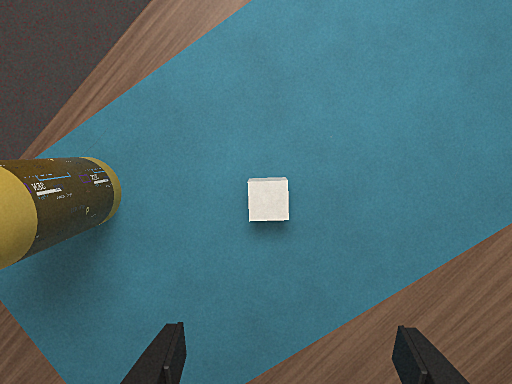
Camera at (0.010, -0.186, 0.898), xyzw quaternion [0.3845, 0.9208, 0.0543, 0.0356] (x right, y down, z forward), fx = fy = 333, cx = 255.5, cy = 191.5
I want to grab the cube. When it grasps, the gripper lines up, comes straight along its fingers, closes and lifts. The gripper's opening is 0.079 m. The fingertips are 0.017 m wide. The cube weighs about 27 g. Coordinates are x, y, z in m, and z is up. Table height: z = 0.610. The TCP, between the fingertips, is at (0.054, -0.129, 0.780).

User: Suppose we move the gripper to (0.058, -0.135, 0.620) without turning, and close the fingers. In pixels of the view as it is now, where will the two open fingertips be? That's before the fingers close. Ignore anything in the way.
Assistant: (220, 231) and (313, 232)

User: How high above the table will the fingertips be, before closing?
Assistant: 0.010 m

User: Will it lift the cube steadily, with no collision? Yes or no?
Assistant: No

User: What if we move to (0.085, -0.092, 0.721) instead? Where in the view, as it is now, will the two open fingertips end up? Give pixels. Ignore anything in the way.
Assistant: (218, 357) and (356, 360)
